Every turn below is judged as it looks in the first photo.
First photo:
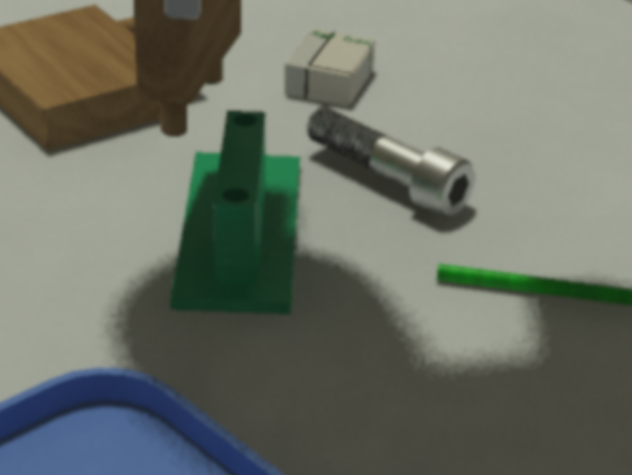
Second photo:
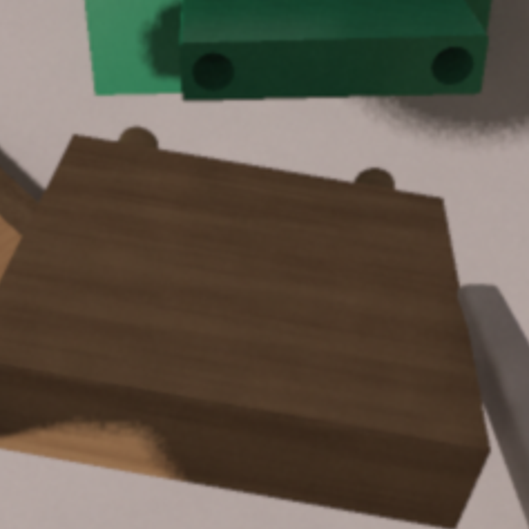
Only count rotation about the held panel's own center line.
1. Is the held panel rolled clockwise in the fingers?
yes
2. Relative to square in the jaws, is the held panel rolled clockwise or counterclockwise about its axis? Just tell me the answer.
clockwise
